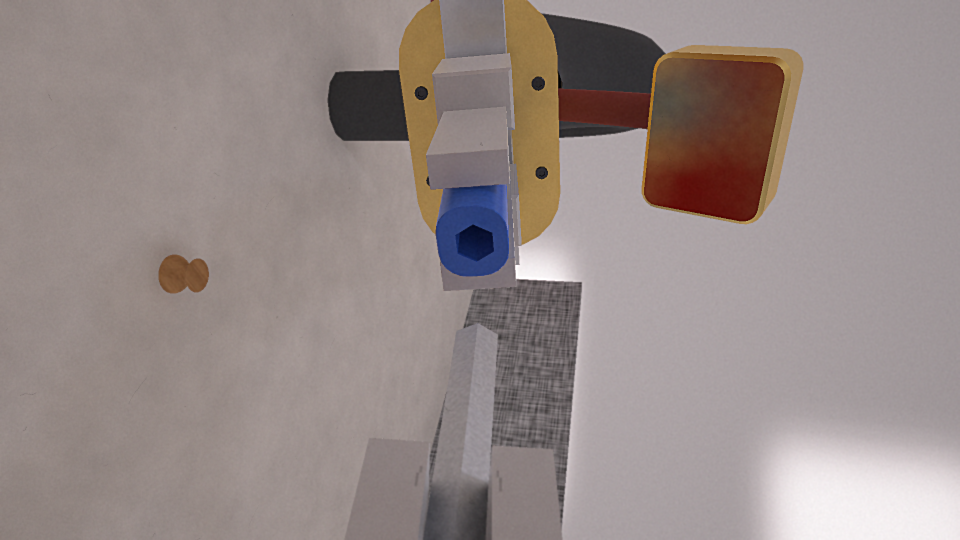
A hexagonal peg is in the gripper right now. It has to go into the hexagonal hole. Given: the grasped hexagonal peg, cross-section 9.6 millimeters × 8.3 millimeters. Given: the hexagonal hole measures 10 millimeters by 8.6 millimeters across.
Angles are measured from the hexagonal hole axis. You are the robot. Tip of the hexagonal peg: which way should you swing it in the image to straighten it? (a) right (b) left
b

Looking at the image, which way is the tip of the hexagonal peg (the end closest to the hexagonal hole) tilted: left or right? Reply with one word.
right

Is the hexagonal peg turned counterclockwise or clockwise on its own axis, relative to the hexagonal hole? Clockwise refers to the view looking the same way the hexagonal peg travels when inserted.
clockwise

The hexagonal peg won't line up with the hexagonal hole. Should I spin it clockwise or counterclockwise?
Spin it 9° counterclockwise.

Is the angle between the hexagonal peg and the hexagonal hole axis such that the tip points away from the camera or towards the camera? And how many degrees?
towards, 1 deg

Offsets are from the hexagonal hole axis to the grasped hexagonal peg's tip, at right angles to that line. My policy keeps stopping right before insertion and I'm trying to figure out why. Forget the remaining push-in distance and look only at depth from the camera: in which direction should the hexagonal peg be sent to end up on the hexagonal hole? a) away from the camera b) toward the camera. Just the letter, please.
b

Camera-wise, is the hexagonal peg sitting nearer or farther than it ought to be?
farther

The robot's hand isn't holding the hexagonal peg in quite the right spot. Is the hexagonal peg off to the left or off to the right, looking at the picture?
It's off to the right.

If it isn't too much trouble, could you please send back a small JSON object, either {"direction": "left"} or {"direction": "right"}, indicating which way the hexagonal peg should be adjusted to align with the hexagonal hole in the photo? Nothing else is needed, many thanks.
{"direction": "left"}
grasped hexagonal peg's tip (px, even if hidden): (476, 340)
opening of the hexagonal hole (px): (474, 243)
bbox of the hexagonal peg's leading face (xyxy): [457, 324, 495, 356]
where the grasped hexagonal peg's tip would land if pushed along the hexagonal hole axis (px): (479, 272)
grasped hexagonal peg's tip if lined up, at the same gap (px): (470, 307)
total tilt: 2 deg
